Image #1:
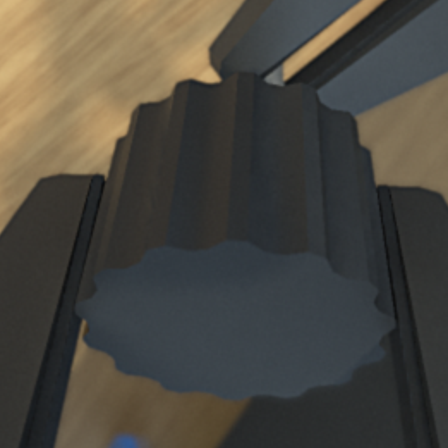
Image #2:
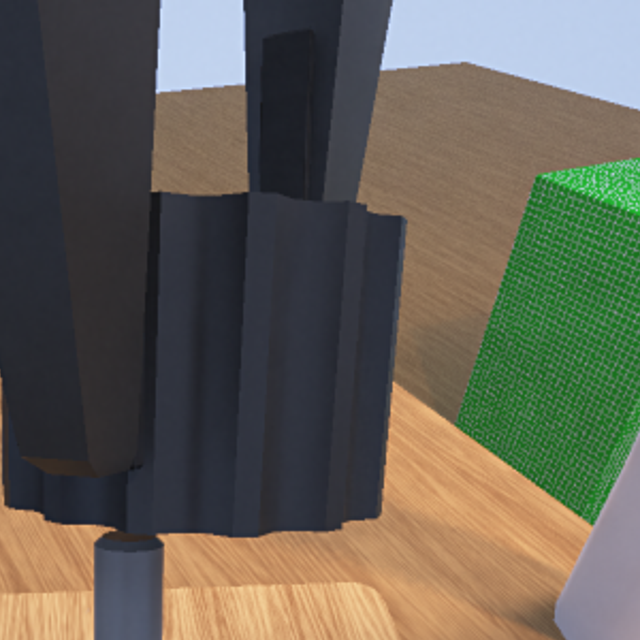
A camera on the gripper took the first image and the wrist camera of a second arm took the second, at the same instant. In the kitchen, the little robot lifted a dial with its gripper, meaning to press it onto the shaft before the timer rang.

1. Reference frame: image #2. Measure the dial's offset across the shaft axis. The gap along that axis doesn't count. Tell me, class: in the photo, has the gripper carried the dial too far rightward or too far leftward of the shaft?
It has carried it too far rightward.
